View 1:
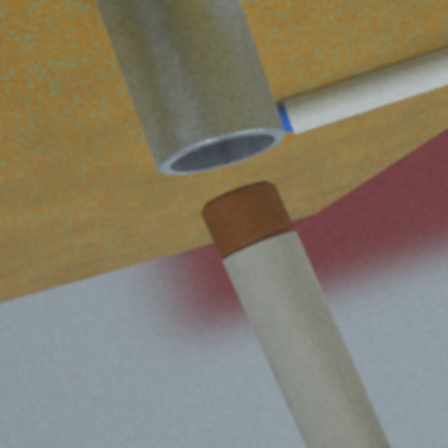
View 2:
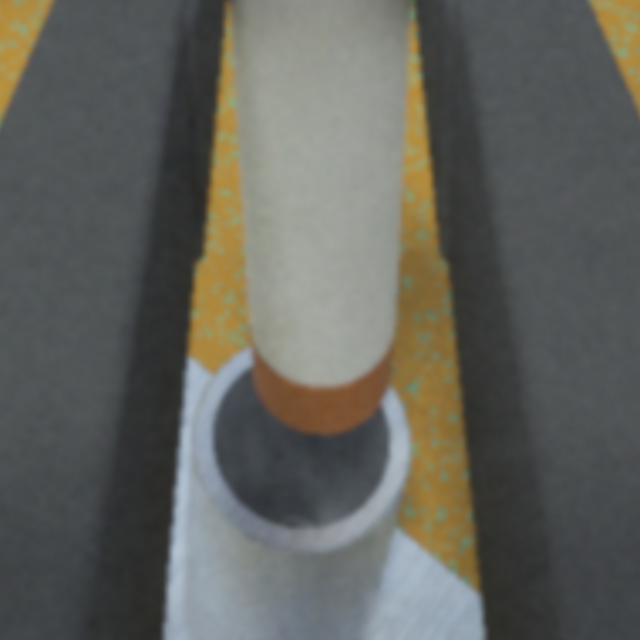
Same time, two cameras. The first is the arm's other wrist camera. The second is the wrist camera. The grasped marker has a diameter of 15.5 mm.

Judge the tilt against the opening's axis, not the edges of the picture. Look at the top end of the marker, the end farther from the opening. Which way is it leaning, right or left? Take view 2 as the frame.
Left

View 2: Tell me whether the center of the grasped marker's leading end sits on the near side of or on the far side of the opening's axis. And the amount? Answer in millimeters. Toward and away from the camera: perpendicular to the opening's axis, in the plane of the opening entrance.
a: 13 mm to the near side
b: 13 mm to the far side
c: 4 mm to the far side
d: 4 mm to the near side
c
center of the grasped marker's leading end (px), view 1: [236, 194]
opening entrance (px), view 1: [223, 153]
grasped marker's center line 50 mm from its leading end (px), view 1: [338, 424]
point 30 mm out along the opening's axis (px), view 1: [276, 303]
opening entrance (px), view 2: [301, 436]
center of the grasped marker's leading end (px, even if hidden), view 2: [322, 369]
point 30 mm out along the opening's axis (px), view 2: [323, 292]
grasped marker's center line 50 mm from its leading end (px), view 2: [320, 87]
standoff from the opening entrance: 7 mm
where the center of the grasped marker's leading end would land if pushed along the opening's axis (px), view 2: [317, 402]
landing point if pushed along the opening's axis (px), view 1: [223, 158]
